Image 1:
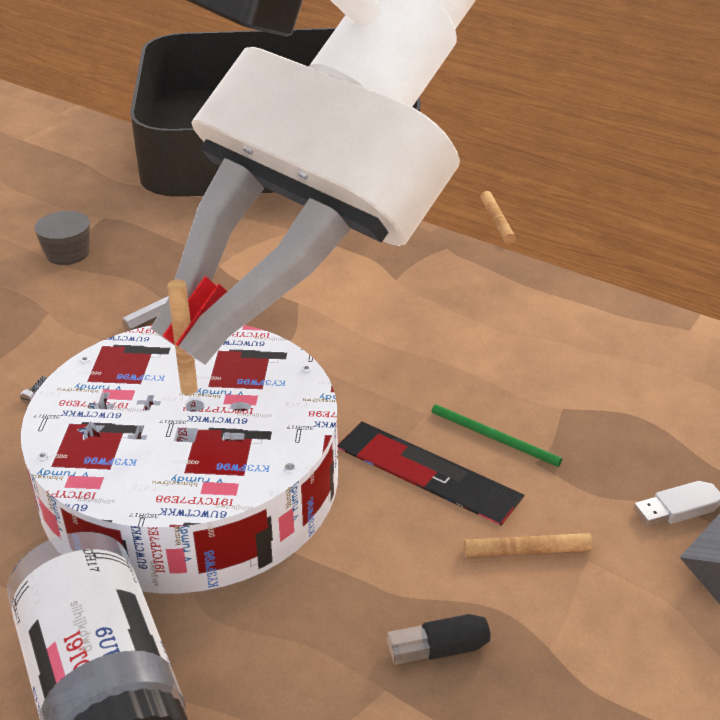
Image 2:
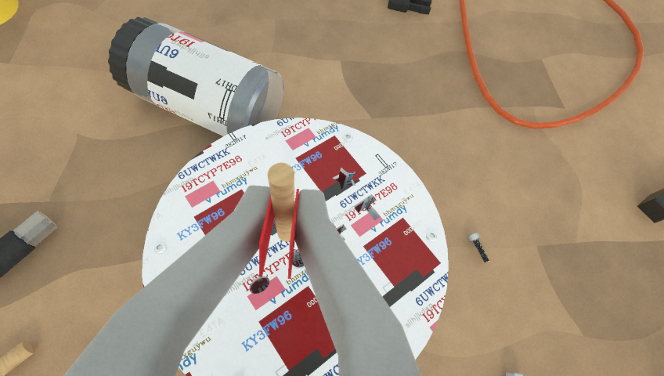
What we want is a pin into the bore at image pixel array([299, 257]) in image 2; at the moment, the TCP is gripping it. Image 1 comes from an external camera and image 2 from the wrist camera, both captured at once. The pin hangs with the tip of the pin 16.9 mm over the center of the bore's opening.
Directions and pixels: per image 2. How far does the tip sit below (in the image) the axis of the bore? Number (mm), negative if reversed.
-6.7
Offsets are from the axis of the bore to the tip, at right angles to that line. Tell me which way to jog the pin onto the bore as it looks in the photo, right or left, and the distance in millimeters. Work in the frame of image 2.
Right, 6.0 millimeters
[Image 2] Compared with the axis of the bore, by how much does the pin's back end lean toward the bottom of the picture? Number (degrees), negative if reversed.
0
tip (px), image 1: (189, 389)
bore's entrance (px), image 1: (194, 404)
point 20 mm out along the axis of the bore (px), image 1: (190, 371)
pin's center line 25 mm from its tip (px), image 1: (183, 345)
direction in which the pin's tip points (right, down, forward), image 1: [-0.01, 0.79, 0.62]
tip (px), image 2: (286, 232)
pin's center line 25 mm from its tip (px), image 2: (284, 212)
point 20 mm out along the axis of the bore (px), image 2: (299, 246)
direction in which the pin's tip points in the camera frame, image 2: [-0.09, 0.41, 0.91]
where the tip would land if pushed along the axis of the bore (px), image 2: (287, 243)
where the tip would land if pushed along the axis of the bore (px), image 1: (192, 417)
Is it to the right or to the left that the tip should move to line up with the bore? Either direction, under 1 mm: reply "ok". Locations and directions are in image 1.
right
